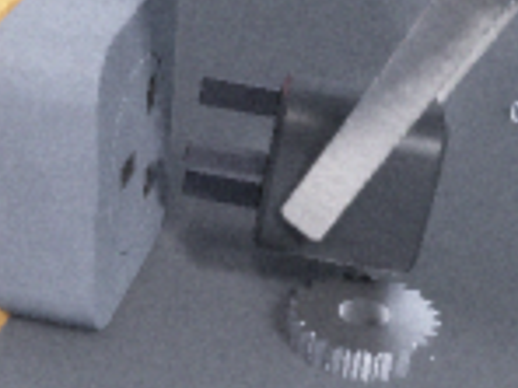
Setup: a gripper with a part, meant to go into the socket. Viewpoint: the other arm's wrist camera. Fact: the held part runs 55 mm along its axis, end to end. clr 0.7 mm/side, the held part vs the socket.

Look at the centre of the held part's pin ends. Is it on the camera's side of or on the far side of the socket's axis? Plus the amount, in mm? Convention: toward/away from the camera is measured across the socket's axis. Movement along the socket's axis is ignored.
Hard to tell from this view: somewhere between 6.0 mm to the far side and 20.0 mm to the far side. A closer look or another angle would help.
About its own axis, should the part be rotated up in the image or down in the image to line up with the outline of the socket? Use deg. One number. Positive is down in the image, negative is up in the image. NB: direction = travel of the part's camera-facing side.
15
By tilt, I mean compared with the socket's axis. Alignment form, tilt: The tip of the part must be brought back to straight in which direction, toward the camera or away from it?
The tip must be brought back 9° away from the camera.
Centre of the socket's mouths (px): [137, 155]
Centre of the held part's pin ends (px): [189, 143]
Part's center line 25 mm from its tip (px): [295, 163]
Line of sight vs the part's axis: 87 degrees
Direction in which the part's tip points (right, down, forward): [-0.98, -0.20, 0.06]
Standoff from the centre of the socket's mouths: 9.5 mm
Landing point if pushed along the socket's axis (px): [150, 137]
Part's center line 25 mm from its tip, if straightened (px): [295, 160]
